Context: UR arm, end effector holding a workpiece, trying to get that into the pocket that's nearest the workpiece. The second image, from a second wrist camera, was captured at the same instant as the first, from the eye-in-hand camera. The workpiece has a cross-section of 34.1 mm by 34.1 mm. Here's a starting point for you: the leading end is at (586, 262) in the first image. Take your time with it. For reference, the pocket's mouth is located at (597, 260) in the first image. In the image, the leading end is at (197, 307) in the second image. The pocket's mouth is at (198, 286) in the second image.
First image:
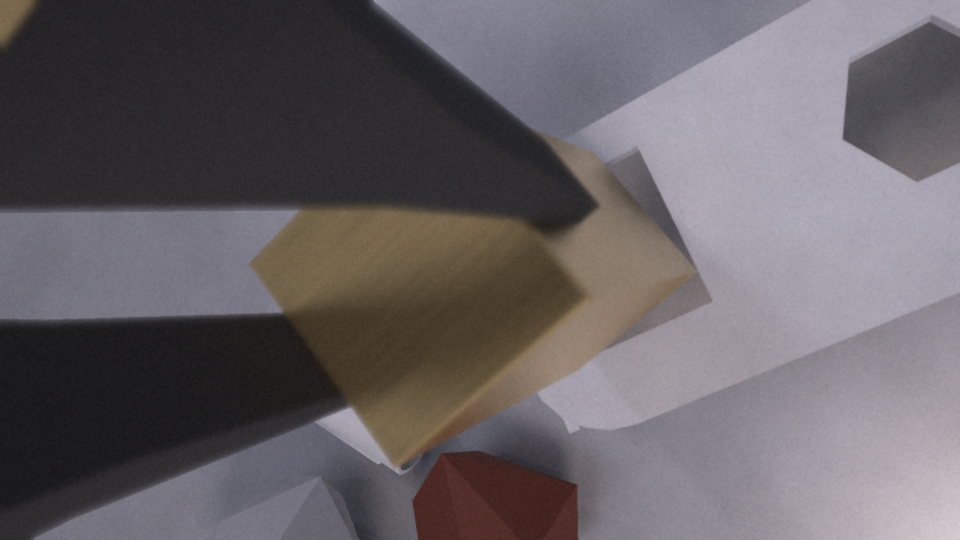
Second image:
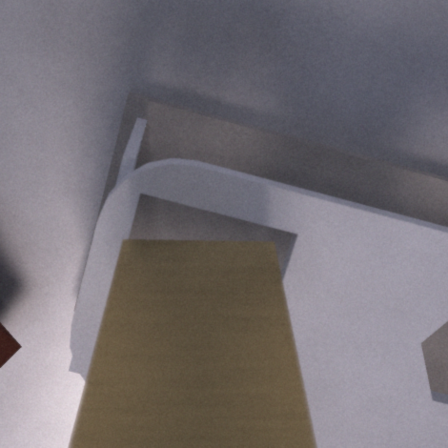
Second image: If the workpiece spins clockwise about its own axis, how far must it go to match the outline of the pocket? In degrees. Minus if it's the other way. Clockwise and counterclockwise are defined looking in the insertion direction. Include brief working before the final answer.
Across its leading end, its midline runs from (126, 306) to (268, 308)
Matched to the pocket, that would run from (128, 290) to (265, 324)
So it's rolled about 15° counterclockwise
Answer: 15
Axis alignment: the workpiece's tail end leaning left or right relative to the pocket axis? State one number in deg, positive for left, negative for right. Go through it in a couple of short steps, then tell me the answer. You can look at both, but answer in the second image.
Leading end at (197, 307)
50 mm back along its center line: (194, 439)
If it were straight, that would be at (196, 430)
The difference has a component of 2.5 px left
At about 5.77 px/mm, that's 2.5 / 5.77 = 0.4 mm
Its tail end leans asin(0.4 / 50) = 0° that way
Answer: 0
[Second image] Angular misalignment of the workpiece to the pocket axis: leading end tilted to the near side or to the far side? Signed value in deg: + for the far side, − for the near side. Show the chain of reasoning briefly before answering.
If it were straight, the workpiece would be seen about 25° from end-on
It's seen about 27° from end-on
Its tail end leans 27 - 25 = 2° to the far side, so its leading end points to the near side
Answer: -2
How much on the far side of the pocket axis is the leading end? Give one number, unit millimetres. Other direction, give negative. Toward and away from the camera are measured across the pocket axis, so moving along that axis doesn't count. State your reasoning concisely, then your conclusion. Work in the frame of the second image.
The second image: leading end at (197, 307), pocket at (198, 286)
The first image: leading end at (586, 262), pocket at (597, 260)
Let g be the gap along the axis, d the offset away from the second image's camera, and s the offset to the right in the second image
s ≈ -0.1 mm
In the second image it looks 4.7 mm out along the axis: 0.4 g + 0.92 d = 4.7
In the first image it looks 2.4 mm out along the axis: 0.26 g - 0.66 d - 0.7 s = 2.4
Solving: g = 10.4 mm, d = 0.6 mm
Answer: 0.6
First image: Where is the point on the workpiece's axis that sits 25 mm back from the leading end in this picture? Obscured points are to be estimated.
(553, 265)
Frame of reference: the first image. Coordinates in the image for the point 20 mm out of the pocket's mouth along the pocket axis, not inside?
(572, 259)
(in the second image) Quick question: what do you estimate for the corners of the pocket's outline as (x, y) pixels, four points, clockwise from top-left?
(140, 193), (298, 234), (252, 374), (102, 337)
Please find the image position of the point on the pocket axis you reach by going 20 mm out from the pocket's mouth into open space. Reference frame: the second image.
(198, 323)
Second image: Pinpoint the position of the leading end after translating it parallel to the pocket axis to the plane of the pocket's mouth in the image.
(197, 289)
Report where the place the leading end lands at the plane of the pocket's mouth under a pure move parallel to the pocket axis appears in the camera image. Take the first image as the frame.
(599, 262)
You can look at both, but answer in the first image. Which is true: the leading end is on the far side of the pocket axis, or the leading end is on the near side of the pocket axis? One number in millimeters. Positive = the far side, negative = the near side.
-0.3
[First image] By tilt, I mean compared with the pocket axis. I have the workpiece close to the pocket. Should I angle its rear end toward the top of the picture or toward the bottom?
Top
